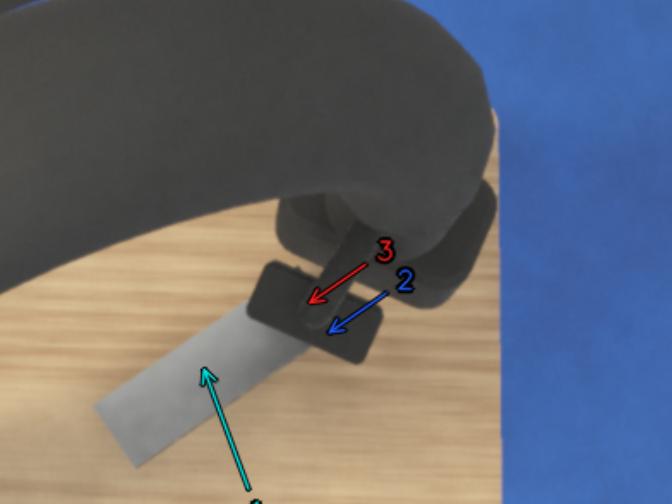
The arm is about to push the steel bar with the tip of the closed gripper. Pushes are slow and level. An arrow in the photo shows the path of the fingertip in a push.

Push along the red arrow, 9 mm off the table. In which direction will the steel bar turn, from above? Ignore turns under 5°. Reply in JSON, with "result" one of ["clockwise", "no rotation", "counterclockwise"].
{"result": "no rotation"}
